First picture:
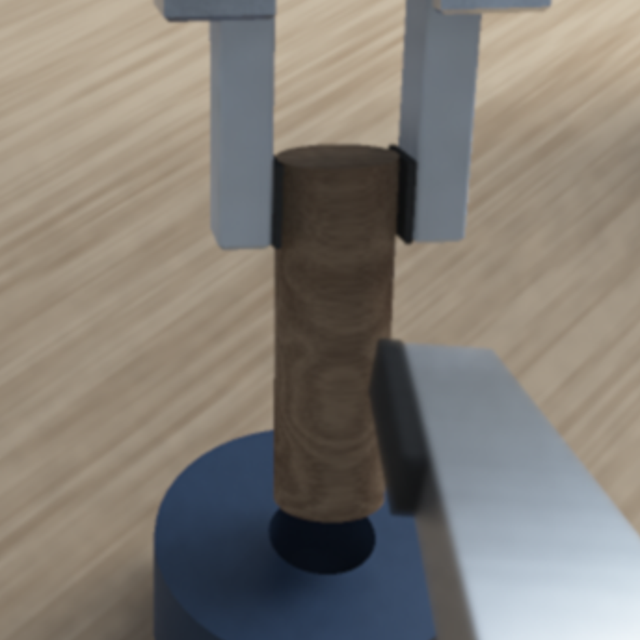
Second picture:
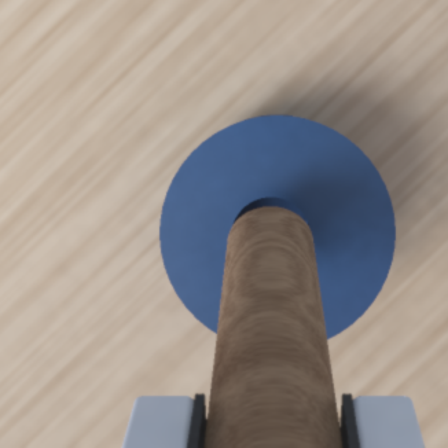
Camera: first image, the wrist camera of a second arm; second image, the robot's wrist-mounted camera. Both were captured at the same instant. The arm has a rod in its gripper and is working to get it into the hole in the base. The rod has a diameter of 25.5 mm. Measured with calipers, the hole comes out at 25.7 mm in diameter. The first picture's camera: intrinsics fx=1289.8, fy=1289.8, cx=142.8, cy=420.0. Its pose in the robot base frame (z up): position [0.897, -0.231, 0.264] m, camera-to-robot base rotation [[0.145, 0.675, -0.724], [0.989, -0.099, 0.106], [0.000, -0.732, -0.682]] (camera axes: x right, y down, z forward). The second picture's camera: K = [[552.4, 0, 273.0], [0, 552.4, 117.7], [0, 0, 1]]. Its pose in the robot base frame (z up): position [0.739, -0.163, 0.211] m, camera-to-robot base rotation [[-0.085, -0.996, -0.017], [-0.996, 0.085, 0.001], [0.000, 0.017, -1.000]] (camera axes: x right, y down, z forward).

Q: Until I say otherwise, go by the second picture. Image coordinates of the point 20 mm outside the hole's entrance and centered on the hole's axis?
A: [270, 252]

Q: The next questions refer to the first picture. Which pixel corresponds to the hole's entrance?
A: [321, 533]

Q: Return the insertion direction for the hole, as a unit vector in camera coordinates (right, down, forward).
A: [0.00, 0.73, 0.68]

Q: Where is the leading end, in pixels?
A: [328, 496]

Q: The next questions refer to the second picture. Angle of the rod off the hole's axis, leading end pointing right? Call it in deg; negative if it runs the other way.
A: -0.8

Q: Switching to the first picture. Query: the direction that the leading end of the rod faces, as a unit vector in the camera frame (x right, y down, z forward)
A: [0.03, 0.92, 0.39]

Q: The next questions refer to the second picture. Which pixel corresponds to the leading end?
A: [270, 244]

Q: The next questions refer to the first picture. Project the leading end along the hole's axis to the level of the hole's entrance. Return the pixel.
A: [322, 537]

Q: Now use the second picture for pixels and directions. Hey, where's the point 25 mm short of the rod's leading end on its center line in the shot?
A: [271, 300]

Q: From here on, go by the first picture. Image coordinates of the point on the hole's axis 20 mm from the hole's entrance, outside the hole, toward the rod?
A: [330, 475]

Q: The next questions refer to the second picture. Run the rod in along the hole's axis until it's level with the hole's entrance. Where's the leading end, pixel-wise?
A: [270, 233]

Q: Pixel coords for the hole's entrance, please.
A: [270, 236]

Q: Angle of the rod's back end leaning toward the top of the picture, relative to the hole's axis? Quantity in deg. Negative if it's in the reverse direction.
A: -20.0

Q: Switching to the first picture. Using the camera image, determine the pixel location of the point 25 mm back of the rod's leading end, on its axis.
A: [331, 396]

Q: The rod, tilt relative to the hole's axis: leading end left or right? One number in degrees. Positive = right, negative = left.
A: 5.9

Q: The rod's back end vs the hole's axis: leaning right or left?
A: Left
